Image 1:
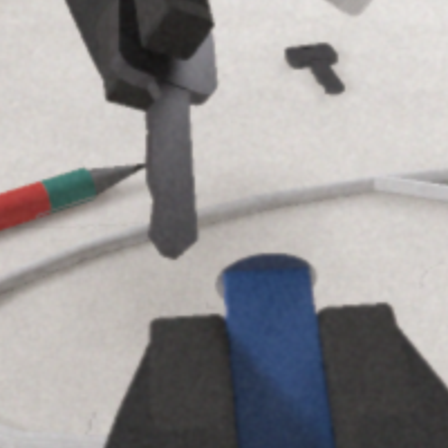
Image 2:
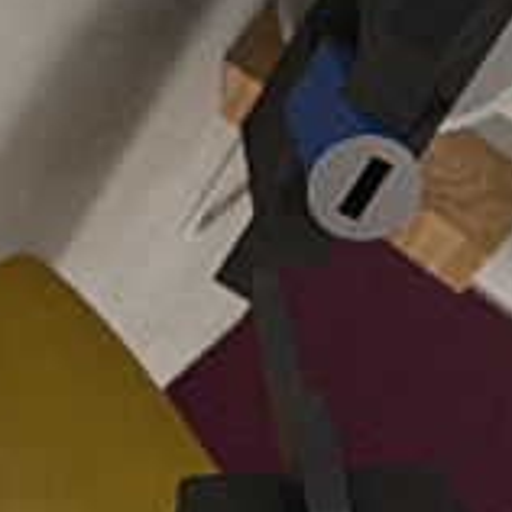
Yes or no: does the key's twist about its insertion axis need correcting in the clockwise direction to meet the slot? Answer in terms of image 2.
Yes

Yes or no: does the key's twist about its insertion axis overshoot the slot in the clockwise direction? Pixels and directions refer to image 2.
No

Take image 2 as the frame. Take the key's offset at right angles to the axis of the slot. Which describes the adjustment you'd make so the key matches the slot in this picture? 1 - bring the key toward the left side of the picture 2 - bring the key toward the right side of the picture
2

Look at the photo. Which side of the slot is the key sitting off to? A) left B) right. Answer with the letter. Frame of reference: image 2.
A

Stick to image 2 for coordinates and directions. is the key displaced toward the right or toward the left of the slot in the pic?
toward the left

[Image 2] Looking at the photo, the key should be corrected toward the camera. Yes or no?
Yes
